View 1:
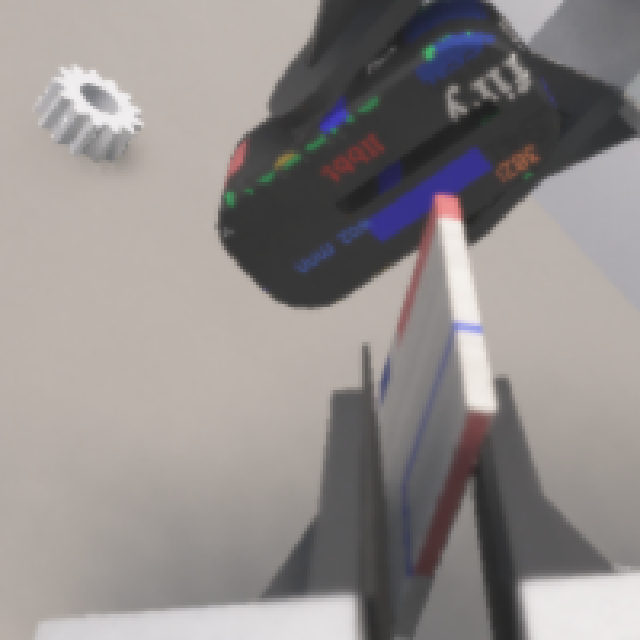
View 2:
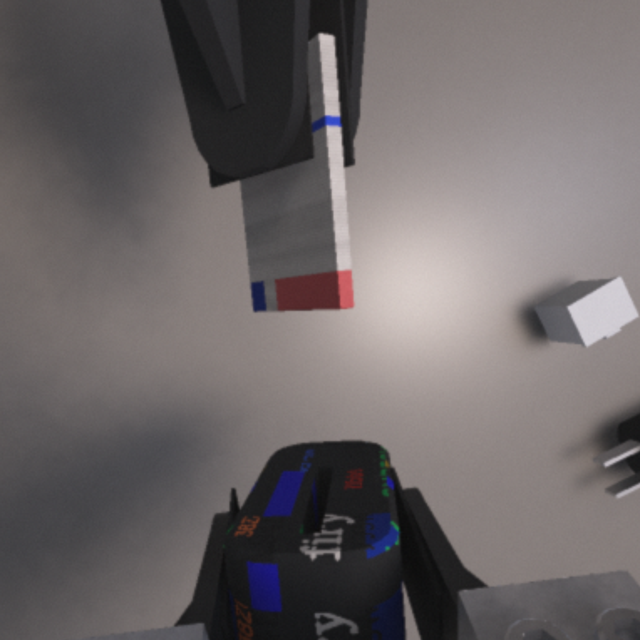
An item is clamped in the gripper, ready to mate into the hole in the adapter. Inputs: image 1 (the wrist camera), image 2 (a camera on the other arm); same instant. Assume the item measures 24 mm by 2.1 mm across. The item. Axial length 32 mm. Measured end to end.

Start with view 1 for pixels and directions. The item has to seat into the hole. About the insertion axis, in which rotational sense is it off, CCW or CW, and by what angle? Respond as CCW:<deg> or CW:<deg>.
CCW:39
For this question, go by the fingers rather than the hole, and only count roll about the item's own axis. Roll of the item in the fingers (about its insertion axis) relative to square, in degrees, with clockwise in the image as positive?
19°
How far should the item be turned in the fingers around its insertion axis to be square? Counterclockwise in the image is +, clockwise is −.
19°
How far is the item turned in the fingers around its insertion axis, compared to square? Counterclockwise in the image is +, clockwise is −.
-19°
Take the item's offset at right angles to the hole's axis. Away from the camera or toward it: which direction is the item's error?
Away from the camera.
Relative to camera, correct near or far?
Near
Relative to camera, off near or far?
Far
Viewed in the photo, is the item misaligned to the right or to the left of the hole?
Left
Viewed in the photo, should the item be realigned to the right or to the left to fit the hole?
Right
